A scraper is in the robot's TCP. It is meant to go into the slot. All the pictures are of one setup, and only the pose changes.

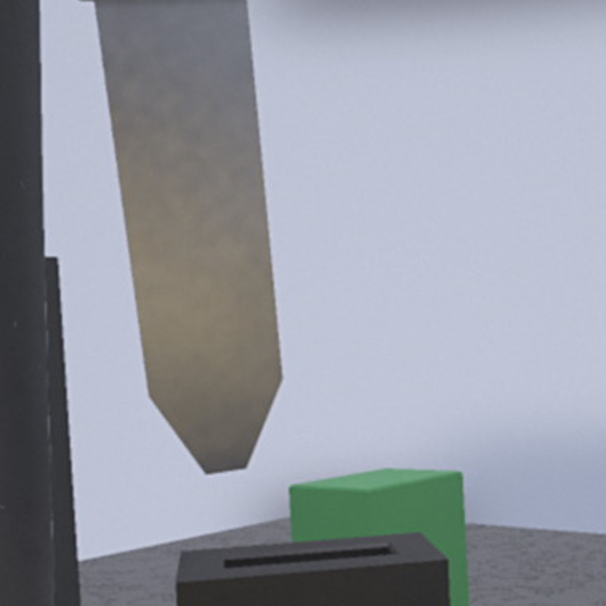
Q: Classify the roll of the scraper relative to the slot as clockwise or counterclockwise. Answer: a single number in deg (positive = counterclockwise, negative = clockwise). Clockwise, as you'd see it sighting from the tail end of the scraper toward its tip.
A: 6

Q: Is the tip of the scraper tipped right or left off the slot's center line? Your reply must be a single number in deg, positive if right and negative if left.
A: 3

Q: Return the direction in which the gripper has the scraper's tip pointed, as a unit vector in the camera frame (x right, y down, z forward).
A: [0.05, 0.95, 0.31]

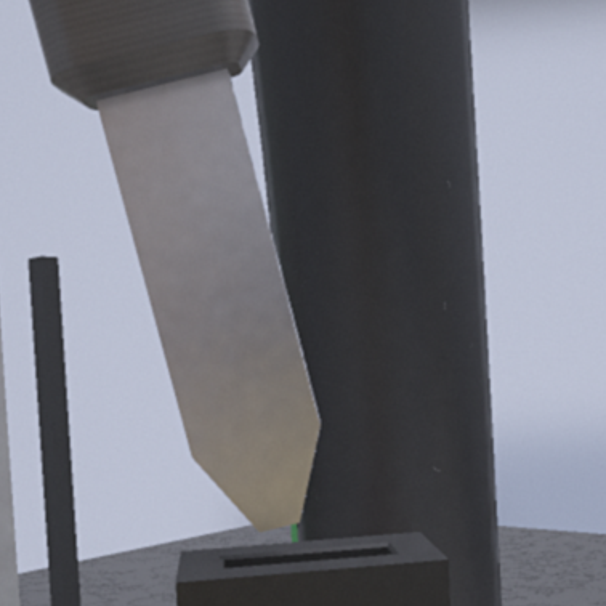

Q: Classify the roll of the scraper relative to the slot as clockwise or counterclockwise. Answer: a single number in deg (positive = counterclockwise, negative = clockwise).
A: -8

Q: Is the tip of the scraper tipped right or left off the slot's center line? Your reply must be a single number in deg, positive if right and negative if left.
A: 12

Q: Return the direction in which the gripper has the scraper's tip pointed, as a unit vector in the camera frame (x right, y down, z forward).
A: [0.24, 0.97, 0.07]
